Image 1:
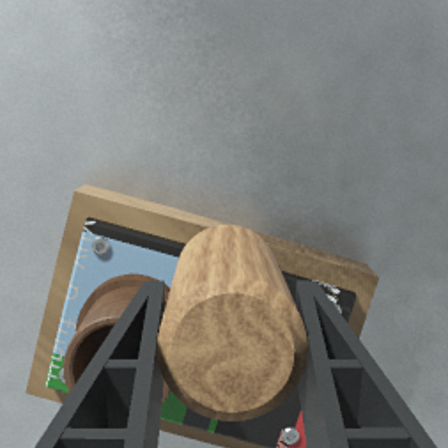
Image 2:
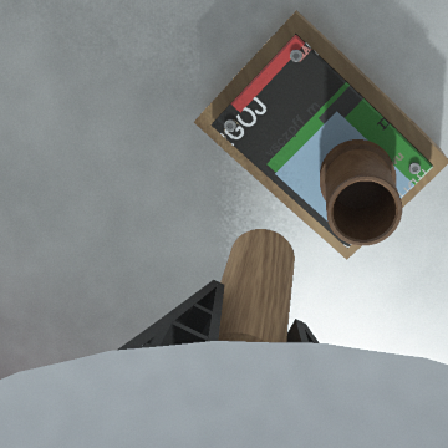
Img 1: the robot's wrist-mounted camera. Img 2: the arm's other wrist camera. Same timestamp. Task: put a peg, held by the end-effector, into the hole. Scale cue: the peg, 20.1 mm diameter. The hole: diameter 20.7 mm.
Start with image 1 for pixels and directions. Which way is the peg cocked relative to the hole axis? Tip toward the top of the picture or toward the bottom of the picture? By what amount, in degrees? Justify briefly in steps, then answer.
Tip at [227, 273]
50 mm back along its center line: [231, 333]
If it were straight, that would be at [231, 339]
The difference has a component of 6.2 px toward the top of the picture
At about 6.75 px/mm, that's 6.2 / 6.75 = 0.9 mm
Its tail end leans asin(0.9 / 50) = 1° that way, so its tip points toward the bottom of the picture
So: Down, 1°

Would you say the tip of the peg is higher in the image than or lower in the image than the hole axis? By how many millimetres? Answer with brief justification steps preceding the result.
Tip at [227, 273], hole at [118, 371]
Gap along the axis ≈ 11.8 mm
Pushed straight in, it lands at [226, 262]
Its miss has a component of 108.3 px toward the top of the picture
Scale that way ≈ 4.5 px/mm
Offset = 108.3 / 4.5 = 24.1 mm
So: Higher, 24.1 mm

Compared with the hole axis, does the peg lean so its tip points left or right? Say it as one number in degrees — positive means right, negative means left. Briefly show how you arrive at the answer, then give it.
Tip at [227, 273]
50 mm back along its center line: [231, 333]
If it were straight, that would be at [231, 339]
The difference has a component of 0.1 px right
At about 6.99 px/mm, that's 0.1 / 6.99 = 0.0 mm
Its tail end leans asin(0.0 / 50) = 0° that way
So: 0
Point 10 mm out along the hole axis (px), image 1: [113, 385]
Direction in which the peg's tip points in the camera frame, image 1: [0.00, -0.24, 0.97]
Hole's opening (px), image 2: [364, 211]
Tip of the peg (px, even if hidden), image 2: [262, 255]
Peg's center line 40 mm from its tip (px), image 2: [248, 324]
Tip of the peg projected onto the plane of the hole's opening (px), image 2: [265, 240]

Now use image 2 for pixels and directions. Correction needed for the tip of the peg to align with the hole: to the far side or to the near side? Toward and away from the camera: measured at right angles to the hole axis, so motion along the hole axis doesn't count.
Near side

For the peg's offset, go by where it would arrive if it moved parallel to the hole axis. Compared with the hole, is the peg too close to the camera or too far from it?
Too far
